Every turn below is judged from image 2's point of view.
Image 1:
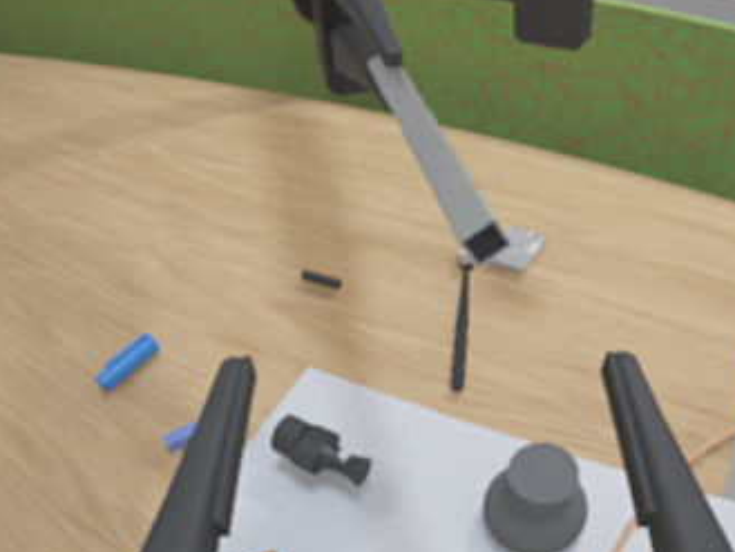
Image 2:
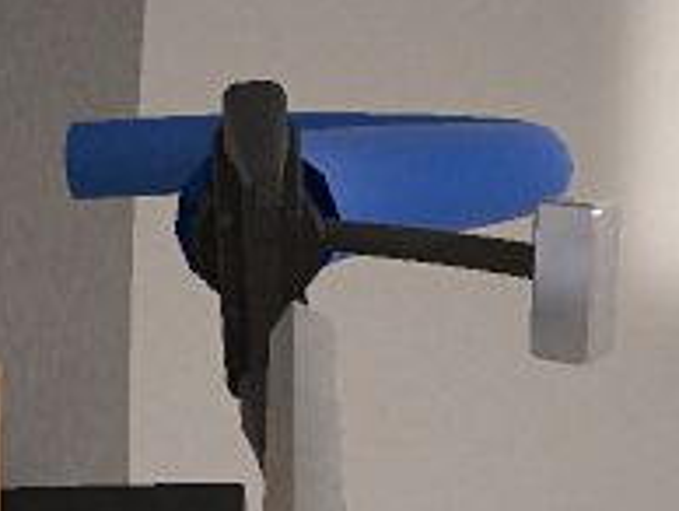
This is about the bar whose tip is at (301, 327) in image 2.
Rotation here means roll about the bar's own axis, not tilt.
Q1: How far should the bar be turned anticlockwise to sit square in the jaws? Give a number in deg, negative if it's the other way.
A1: 30

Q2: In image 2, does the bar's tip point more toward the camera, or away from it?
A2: Away

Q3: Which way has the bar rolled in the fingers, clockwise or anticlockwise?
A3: Clockwise
